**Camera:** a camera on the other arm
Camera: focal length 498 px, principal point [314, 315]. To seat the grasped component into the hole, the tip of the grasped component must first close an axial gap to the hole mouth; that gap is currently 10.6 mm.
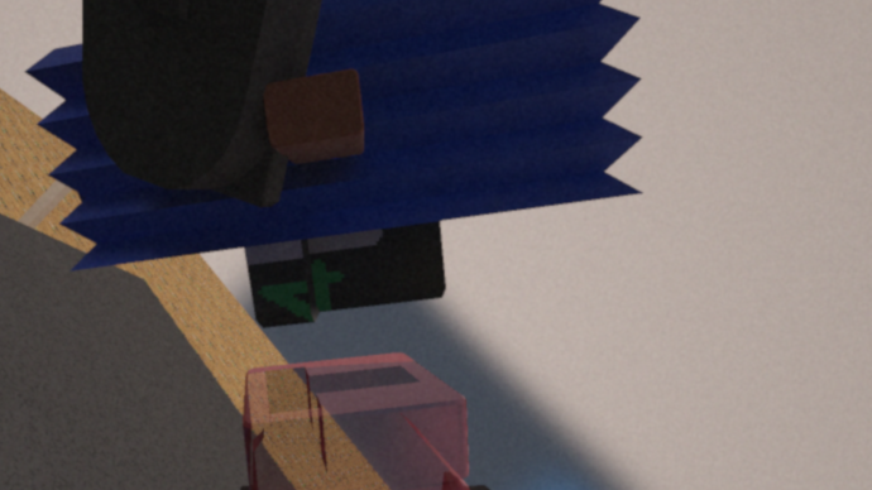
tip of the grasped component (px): [356, 302]
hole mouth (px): [339, 381]
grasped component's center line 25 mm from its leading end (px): [323, 40]
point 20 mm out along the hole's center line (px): [327, 214]
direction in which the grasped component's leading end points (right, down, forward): [0.14, 0.97, 0.18]
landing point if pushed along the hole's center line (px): [362, 401]
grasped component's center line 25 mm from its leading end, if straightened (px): [338, 42]

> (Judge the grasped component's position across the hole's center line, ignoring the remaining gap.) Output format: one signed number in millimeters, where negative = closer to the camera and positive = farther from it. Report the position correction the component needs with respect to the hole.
8

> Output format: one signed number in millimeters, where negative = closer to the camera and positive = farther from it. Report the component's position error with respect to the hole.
-8

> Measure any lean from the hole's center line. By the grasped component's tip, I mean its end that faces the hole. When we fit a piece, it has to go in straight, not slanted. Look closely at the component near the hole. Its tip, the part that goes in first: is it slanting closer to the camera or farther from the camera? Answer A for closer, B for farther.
B

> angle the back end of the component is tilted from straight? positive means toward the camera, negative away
+2°

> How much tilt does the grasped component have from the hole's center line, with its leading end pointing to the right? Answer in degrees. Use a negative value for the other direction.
3

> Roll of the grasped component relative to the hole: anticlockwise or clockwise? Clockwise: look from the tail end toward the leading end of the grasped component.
clockwise
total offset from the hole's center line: 8 mm
